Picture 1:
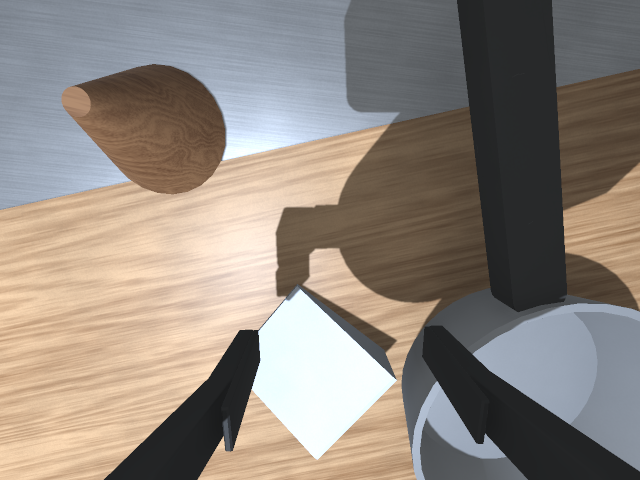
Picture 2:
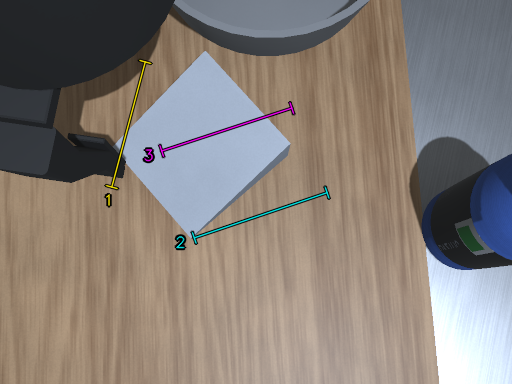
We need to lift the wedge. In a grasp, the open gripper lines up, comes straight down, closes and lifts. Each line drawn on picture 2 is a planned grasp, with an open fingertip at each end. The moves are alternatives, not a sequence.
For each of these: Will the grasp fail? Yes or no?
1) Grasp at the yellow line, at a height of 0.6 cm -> Yes
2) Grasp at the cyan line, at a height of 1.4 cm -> Yes
